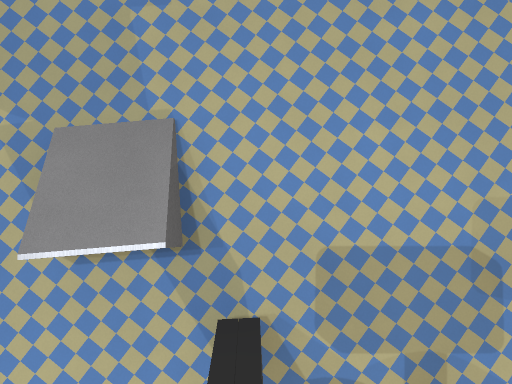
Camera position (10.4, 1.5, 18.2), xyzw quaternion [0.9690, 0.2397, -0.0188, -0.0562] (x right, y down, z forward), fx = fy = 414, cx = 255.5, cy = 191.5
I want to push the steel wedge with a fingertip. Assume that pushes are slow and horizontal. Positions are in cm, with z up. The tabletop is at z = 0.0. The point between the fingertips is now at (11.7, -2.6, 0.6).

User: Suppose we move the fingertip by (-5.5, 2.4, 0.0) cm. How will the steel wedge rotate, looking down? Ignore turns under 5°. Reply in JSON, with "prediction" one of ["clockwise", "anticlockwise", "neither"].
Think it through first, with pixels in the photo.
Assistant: The push goes from (240, 342) to (153, 228).
In the photo, it goes mostly up.
The center of mass is at (110, 202). Projected to the push's height, it's at (115, 203).
The push's line passes right of the center of mass.
Pushing up, right of the center of mass, turns it counterclockwise.
Answer: {"prediction": "anticlockwise"}
